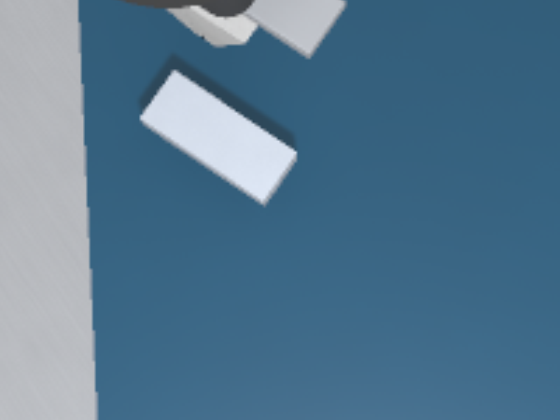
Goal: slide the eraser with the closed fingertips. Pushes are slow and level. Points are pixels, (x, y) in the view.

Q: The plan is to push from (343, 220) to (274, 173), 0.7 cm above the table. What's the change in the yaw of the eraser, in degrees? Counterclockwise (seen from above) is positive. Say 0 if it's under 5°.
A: 0
